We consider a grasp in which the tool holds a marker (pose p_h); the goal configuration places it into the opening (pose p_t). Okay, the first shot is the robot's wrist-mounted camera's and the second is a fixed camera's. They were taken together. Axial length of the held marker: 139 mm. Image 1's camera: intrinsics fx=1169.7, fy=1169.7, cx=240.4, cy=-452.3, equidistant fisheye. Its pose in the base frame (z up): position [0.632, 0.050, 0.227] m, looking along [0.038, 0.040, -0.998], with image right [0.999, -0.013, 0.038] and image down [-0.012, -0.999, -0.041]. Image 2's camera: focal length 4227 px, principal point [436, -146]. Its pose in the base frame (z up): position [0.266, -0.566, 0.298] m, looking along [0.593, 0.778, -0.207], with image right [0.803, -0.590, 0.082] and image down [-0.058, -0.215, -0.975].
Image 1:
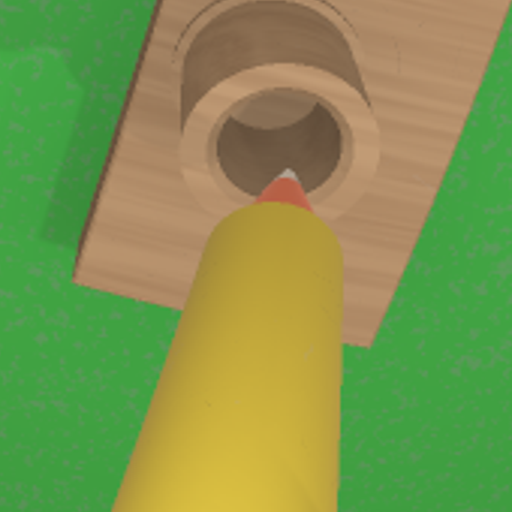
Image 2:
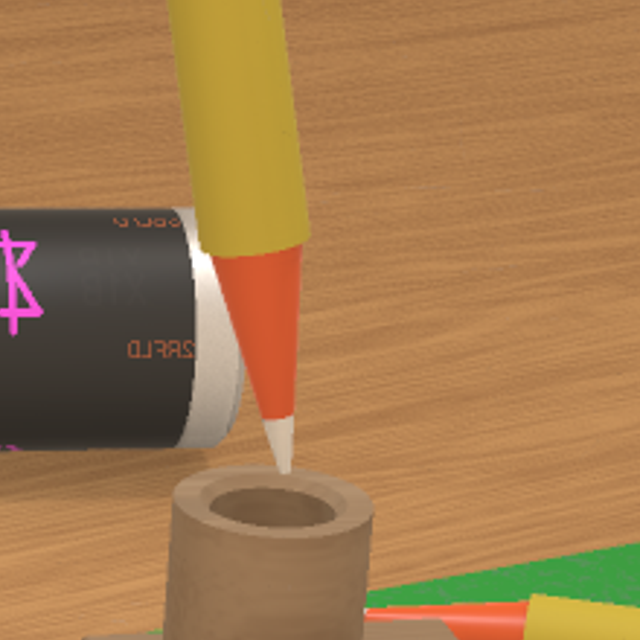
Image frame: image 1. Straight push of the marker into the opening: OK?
Not yet. Tilt the marker's rear end 6 degrees to the right and 11 degrees away from the viewer, pivoting on its leading end. Shift the marker 1.5 mm toward the viewer. Then guide it straight in.
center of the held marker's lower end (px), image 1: [288, 174]
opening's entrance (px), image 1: [280, 152]
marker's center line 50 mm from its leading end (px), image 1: [266, 300]
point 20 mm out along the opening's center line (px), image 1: [289, 212]
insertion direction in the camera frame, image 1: [-0.04, 0.04, 1.00]
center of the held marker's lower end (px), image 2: [285, 472]
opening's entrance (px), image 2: [273, 500]
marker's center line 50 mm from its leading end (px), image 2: [245, 171]
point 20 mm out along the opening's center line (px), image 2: [282, 383]
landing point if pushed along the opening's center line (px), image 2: [282, 502]
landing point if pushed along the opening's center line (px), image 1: [285, 159]

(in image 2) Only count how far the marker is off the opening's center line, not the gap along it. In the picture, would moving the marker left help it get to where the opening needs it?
Yes
